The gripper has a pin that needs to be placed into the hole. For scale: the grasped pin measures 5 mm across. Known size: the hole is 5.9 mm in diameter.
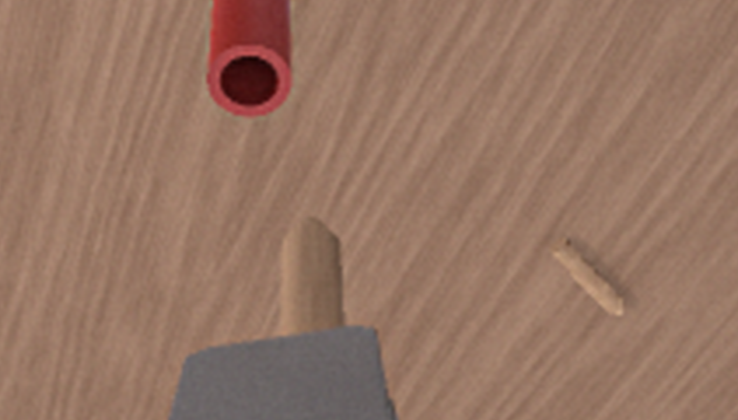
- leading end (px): (311, 227)
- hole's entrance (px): (249, 81)
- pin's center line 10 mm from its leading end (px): (312, 300)
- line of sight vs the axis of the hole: 31°
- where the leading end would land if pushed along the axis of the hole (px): (307, 82)

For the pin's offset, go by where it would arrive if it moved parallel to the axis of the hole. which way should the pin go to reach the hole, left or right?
left

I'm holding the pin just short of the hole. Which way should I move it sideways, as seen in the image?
Left.

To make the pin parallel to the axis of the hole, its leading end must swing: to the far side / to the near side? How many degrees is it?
far side, 1°
